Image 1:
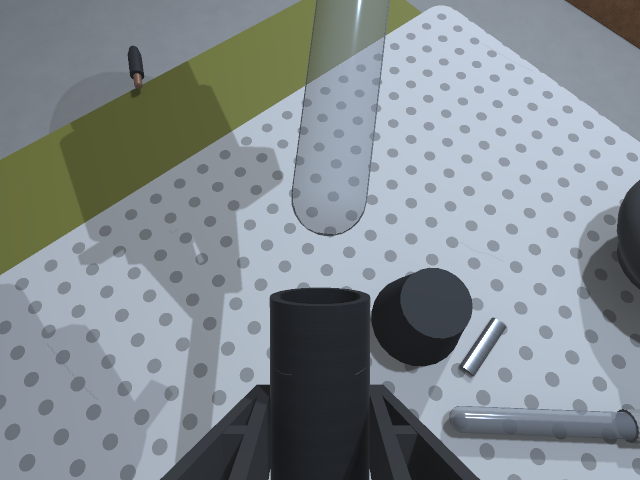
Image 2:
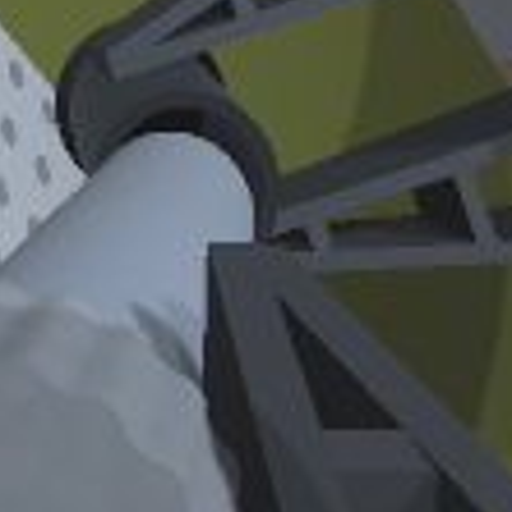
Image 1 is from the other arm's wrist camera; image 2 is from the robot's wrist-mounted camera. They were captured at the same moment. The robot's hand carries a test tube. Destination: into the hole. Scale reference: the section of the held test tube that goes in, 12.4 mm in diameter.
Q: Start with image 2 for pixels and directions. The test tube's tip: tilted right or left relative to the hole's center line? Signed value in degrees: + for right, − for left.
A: 9
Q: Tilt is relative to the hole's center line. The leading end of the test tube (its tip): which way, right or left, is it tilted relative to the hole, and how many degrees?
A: Right, 9°
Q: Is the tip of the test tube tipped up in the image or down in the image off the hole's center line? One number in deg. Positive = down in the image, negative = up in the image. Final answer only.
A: 4
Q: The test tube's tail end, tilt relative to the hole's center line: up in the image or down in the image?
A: Up
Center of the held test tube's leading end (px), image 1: [324, 235]
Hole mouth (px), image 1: [320, 295]
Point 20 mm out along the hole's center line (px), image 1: [320, 168]
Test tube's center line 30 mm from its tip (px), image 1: [345, 59]
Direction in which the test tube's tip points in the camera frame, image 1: [-0.12, 0.99, -0.09]
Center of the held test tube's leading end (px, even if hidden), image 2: [175, 207]
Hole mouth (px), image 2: [186, 186]
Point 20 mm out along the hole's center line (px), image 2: [215, 238]
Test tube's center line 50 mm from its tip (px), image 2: [116, 322]
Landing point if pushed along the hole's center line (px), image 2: [164, 184]
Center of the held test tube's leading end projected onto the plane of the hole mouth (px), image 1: [324, 293]
